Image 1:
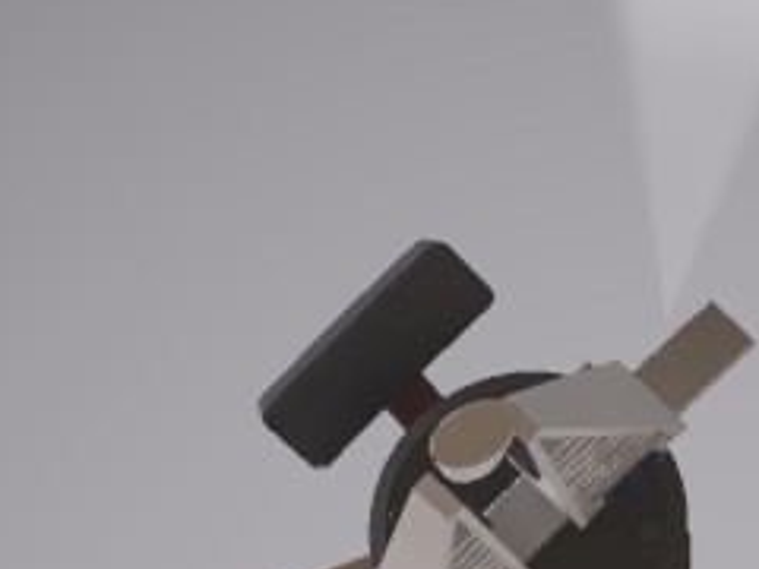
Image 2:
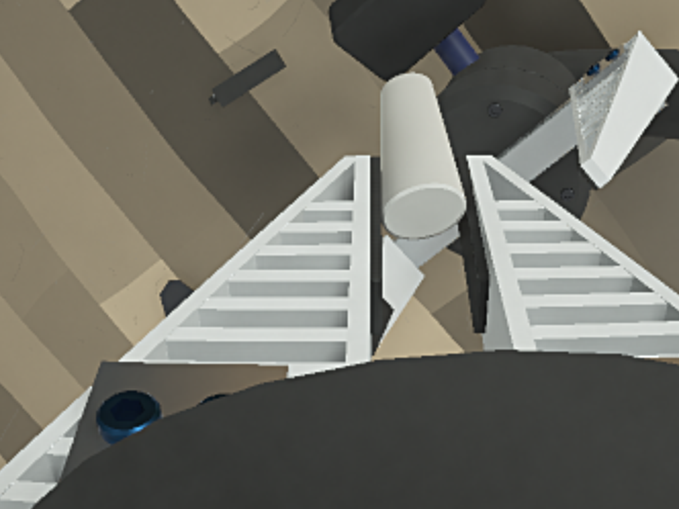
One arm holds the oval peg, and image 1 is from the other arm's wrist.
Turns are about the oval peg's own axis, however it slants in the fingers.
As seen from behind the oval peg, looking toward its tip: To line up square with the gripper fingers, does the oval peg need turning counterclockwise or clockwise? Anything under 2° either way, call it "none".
Clockwise
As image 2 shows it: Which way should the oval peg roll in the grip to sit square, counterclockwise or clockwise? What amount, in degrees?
Clockwise, 16°
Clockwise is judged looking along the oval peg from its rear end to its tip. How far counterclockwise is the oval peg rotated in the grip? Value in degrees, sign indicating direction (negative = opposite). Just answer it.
+16
